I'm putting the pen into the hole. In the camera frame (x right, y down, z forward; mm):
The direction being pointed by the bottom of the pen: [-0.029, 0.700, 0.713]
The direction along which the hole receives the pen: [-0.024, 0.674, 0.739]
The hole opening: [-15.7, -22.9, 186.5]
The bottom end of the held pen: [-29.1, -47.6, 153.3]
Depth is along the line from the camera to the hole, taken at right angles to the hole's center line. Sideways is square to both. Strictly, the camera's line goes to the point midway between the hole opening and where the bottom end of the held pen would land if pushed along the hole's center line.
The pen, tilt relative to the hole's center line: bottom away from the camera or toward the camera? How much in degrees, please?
Toward, 2°

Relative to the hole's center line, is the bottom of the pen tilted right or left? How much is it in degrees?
Left, 1°

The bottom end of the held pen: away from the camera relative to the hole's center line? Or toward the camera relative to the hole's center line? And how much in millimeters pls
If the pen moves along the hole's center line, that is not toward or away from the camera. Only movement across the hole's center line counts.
Toward, 2.1 mm

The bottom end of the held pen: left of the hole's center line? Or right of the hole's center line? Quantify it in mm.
Left, 14.9 mm
